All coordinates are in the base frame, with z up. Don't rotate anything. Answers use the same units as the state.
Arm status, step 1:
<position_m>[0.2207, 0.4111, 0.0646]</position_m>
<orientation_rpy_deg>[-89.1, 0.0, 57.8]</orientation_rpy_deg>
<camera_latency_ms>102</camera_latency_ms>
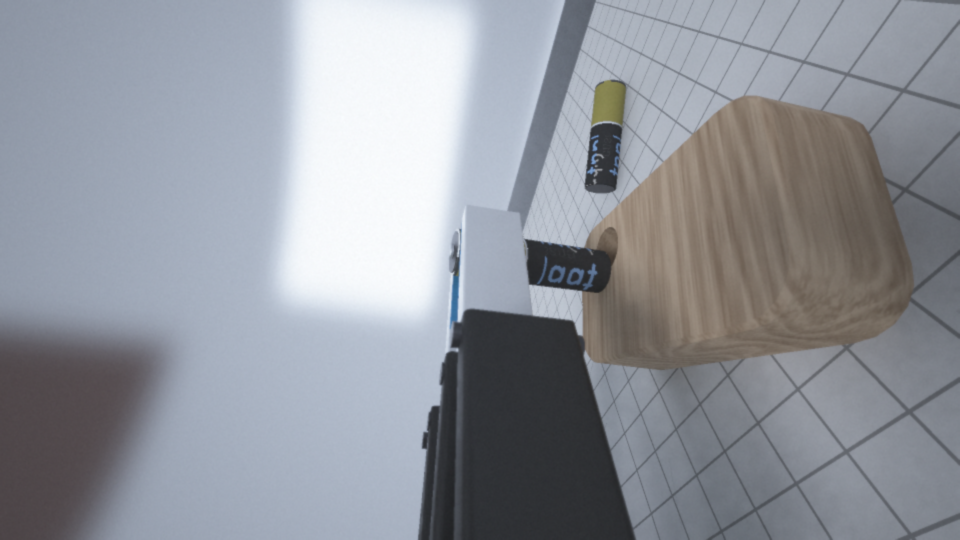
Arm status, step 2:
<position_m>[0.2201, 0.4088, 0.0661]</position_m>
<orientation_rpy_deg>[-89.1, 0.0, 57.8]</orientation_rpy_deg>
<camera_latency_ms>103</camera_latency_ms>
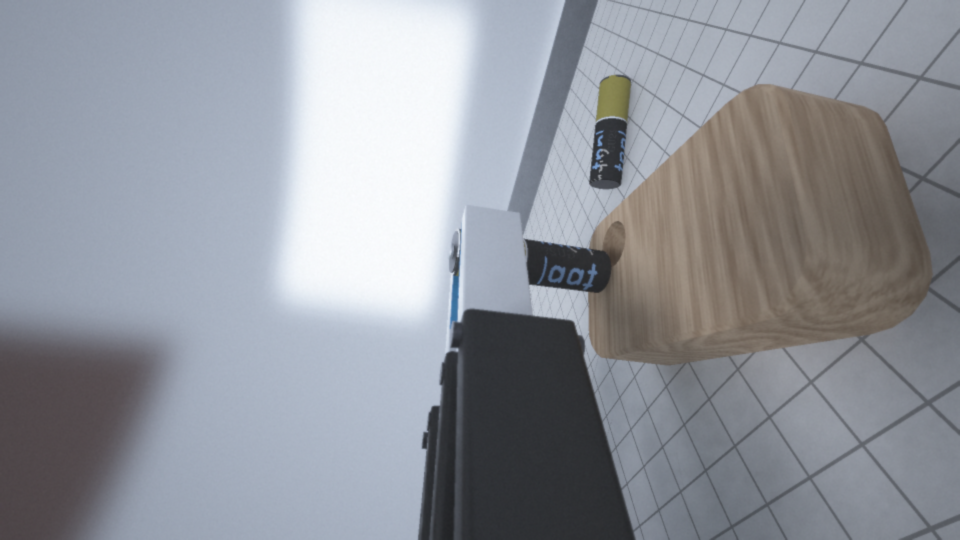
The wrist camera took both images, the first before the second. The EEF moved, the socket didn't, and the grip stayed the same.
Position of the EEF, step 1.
[0.2207, 0.4111, 0.0646]
